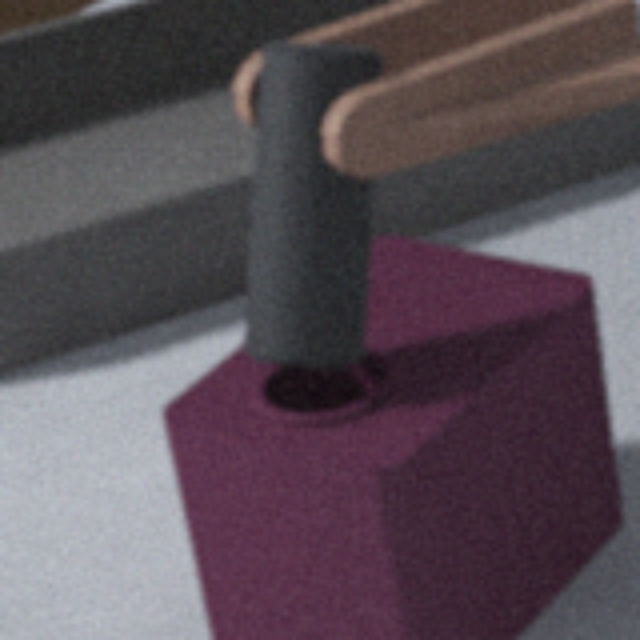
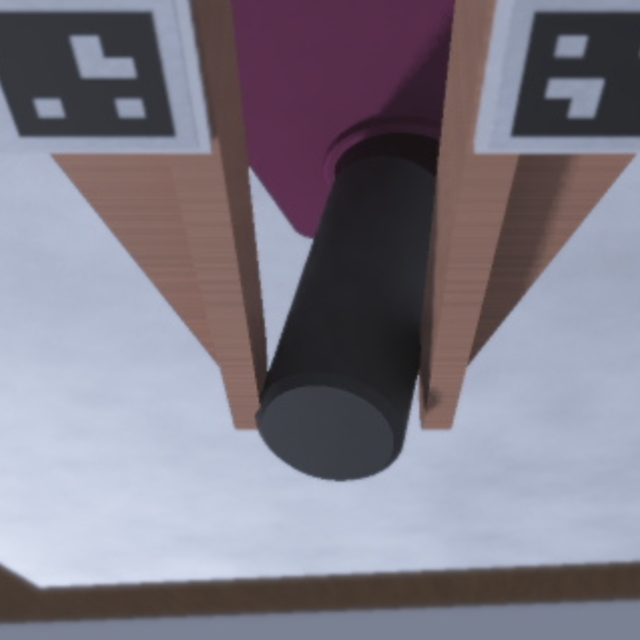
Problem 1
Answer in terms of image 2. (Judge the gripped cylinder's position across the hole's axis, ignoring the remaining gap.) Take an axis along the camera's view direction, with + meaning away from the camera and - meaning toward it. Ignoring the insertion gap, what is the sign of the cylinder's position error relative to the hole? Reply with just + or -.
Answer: +

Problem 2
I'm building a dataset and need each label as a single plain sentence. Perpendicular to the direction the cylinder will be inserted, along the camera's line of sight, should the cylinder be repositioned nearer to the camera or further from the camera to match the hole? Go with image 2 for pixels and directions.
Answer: It should be repositioned nearer to the camera.

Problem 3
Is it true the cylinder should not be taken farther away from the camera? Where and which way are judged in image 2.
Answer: Yes

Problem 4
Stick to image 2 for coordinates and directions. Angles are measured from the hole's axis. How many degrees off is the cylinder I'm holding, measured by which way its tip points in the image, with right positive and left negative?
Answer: 9°

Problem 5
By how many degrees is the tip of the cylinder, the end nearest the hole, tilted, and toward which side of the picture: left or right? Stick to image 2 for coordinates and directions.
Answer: 9° to the right

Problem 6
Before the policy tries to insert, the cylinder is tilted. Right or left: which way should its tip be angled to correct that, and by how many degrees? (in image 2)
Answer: Left, 9 degrees

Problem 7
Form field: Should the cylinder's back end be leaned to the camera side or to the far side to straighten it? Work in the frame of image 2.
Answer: The back end should be leaned 23° to the far side.

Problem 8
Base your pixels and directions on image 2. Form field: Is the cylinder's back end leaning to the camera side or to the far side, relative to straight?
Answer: The back end leans 23° to the camera side.

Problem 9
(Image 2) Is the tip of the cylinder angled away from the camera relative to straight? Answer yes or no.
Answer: yes

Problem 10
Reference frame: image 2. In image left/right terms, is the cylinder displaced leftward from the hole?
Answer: Yes
